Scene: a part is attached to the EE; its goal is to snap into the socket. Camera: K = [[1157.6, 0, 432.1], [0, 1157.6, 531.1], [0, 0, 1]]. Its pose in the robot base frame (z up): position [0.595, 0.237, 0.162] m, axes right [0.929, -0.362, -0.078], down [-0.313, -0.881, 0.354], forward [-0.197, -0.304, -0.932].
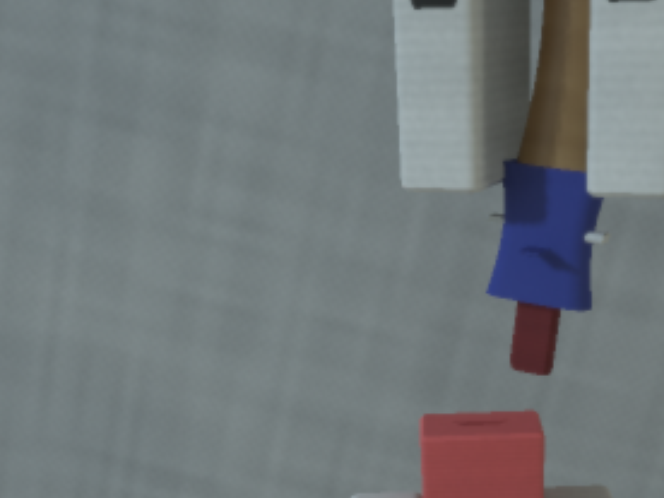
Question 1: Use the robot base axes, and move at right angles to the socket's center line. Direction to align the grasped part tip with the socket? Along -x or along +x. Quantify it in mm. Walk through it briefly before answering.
Move right ≈ -5.2 mm, along [0.94, -0.33, -0.02]
Move farther from the camera ≈ -4.9 mm, along [0.00, 0.07, -1.00]
x: -5.2 × 0.94 + -4.9 × 0.0 = -4.9 mm
So: -x, 4.9 mm
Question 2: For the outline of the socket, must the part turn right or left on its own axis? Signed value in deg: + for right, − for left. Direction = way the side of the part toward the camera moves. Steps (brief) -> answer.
Across its tip, its midline runs from (511, 368) to (546, 375)
Matched to the socket, that would run from (510, 370) to (547, 374)
So it's rolled about 23° left
So: 23
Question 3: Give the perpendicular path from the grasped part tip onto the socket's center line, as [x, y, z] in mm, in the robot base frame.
[-4.9, 1.4, 5.0]
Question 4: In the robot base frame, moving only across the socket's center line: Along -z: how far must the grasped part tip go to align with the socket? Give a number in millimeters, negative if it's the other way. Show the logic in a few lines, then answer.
Move right ≈ -5.2 mm, along [0.94, -0.33, -0.02]
Move farther from the camera ≈ -4.9 mm, along [0.00, 0.07, -1.00]
z: -5.2 × -0.02 + -4.9 × -1.0 = 5.0 mm
So: -5.0
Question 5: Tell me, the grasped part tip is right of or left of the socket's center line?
Right
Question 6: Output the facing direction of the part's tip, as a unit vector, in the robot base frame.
[-0.45, -0.89, -0.04]
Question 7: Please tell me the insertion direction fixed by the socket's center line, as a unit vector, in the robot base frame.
[-0.33, -0.94, -0.07]
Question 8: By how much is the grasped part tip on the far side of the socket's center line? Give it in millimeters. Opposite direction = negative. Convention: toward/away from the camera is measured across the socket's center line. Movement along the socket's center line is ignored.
4.9
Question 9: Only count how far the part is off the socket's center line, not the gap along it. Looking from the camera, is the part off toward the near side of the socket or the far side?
Far side
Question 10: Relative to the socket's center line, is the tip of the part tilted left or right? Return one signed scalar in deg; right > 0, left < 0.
-7
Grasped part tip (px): (529, 372)
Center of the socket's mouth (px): (480, 423)
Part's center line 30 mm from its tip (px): (568, 77)
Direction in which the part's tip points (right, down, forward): [-0.10, 0.91, 0.40]
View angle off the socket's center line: 71 degrees
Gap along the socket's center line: 4.0 mm
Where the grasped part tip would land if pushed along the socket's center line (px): (529, 407)
